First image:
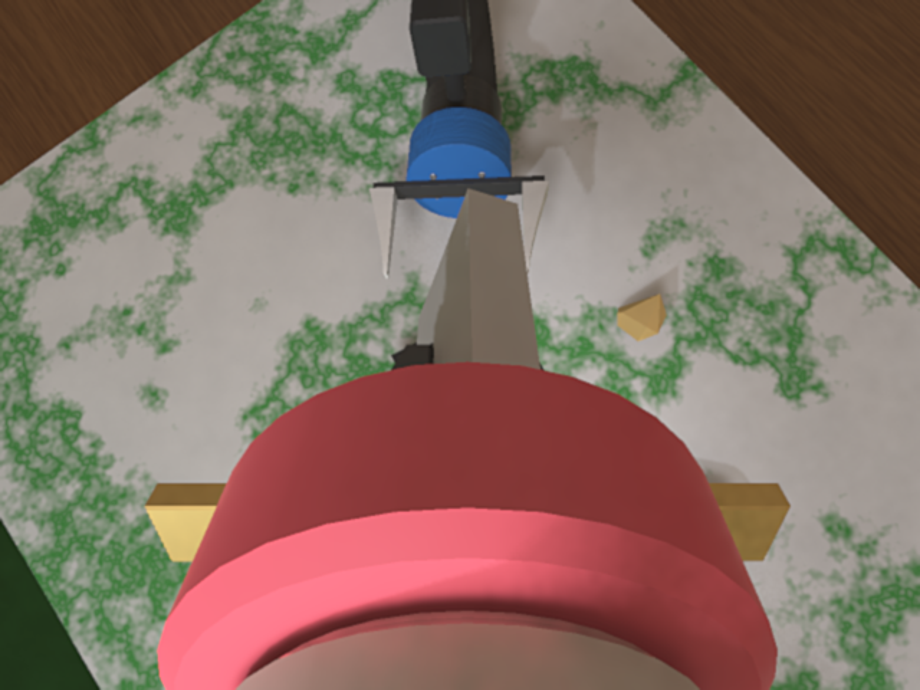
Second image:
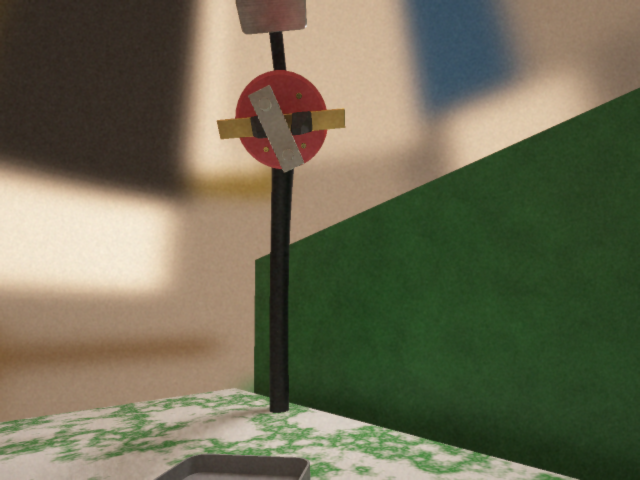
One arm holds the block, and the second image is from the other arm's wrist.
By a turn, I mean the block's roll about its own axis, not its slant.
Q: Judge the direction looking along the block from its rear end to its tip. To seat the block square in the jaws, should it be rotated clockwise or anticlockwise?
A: anticlockwise
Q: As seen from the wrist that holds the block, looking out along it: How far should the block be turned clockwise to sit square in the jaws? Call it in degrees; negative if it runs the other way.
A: -19
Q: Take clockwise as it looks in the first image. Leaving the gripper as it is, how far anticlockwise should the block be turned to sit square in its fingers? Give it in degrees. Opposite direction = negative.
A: 19
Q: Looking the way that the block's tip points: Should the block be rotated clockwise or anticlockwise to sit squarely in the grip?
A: anticlockwise
